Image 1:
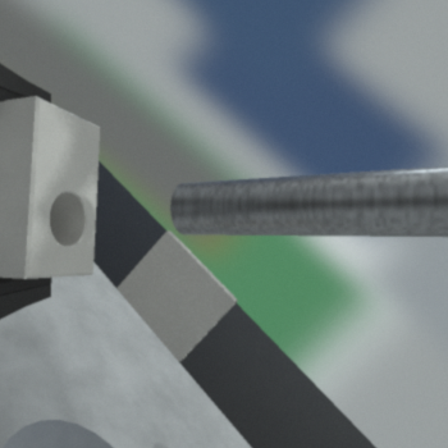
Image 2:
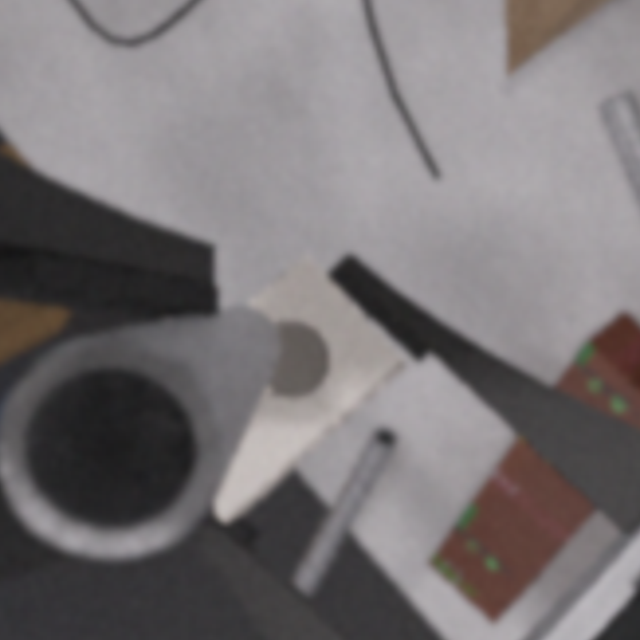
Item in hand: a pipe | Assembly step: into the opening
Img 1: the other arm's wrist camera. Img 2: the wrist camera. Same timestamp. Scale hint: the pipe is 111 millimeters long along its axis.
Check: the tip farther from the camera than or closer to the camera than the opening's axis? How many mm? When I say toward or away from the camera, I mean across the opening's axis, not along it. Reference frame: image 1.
2.8 mm farther

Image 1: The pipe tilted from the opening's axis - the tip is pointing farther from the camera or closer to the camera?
farther

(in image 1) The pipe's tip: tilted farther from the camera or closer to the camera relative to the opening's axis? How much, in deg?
7.8 degrees farther

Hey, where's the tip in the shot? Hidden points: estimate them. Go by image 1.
(184, 208)

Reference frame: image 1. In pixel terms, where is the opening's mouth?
(69, 219)

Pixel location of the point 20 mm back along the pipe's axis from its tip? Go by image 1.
(284, 206)

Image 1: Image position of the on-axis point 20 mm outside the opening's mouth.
(153, 218)

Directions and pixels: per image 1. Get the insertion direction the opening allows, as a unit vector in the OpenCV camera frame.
[-0.92, 0.01, 0.39]

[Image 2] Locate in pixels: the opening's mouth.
(289, 359)

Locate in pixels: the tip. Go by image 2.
(239, 345)

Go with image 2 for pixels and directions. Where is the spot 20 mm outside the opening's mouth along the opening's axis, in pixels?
(272, 351)

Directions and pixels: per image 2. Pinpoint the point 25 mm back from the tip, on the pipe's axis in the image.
(227, 355)

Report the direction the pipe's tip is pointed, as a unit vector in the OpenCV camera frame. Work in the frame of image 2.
[-0.22, -0.14, 0.96]

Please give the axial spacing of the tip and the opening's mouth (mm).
25.4

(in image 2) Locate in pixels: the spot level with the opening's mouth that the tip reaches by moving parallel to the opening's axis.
(266, 355)

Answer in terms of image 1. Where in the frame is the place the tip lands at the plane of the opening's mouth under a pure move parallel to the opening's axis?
(77, 210)
